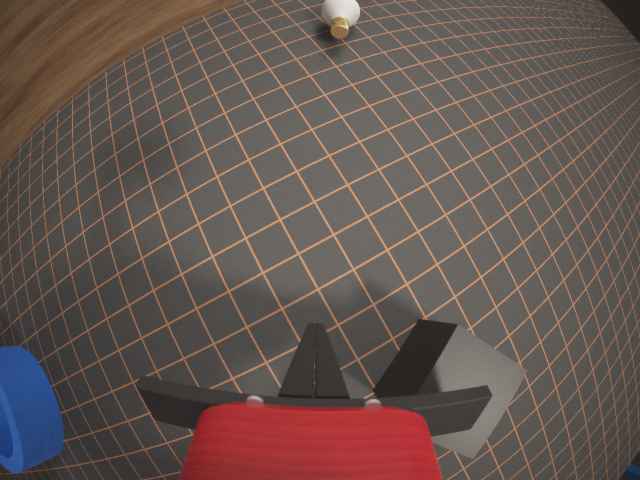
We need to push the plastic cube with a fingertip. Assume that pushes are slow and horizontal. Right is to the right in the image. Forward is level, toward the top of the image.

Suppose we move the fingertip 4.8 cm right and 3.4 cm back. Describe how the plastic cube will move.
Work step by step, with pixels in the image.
The push goes from (315, 328) to (414, 392).
In the image, it goes mostly right.
The center of mass is at (445, 384).
The push's line passes below the center of mass.
Pushing right, below the center of mass, turns it counterclockwise.
Answer: It slides, and turns counterclockwise by about 35° (seen from above).

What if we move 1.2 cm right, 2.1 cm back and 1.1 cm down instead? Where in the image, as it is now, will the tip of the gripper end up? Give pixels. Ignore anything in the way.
(339, 367)

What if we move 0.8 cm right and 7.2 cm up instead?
(352, 361)

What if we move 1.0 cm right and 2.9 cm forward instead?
(336, 267)
